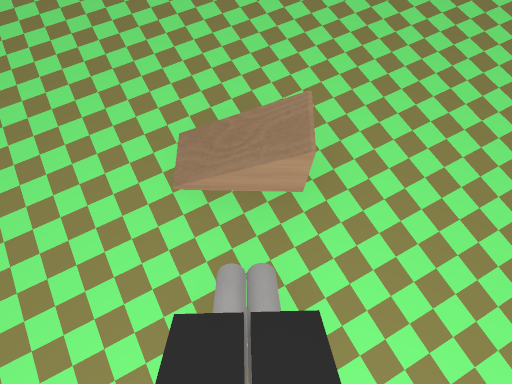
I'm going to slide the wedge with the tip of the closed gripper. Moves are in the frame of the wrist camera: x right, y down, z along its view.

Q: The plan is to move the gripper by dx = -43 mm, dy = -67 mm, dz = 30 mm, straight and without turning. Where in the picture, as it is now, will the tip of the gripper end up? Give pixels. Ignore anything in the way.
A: [166, 136]

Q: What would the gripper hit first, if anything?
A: The wedge

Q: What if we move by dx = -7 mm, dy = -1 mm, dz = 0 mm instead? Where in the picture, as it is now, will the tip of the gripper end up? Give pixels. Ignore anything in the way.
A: [231, 272]

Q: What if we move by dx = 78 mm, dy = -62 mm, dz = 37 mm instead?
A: [390, 147]

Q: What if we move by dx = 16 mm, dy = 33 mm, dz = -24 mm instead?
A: [285, 376]

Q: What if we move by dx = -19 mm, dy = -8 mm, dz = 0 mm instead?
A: [204, 258]
